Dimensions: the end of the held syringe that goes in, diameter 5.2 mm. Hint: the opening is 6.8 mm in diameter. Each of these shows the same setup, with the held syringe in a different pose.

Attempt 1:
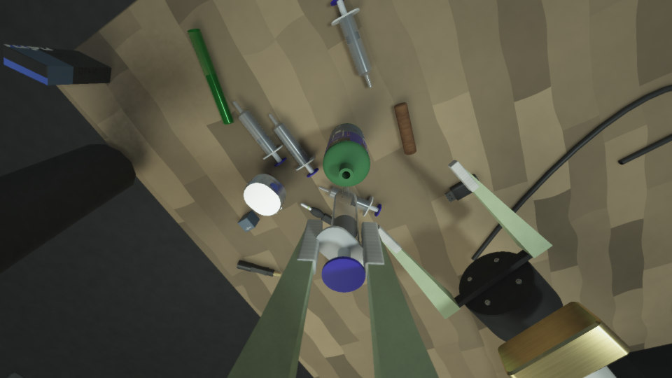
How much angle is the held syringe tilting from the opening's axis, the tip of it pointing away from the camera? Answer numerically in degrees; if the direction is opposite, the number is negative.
0

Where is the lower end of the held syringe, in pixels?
(345, 189)

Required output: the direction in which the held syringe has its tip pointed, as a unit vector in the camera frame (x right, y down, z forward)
[0.04, -0.43, 0.90]

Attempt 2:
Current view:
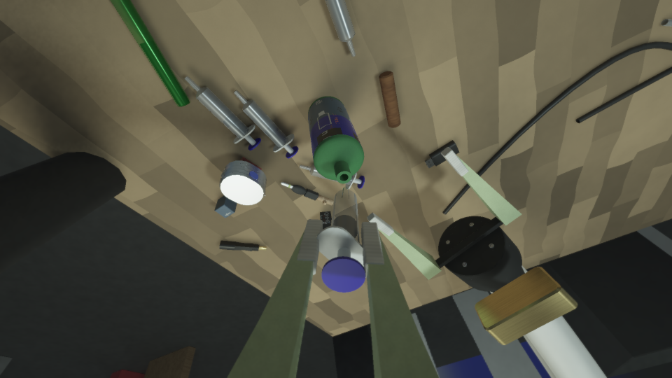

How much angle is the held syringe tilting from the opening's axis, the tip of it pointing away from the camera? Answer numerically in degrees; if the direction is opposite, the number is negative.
17

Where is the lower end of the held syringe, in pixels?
(345, 189)

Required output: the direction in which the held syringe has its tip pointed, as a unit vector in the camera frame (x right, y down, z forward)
[0.04, -0.43, 0.90]
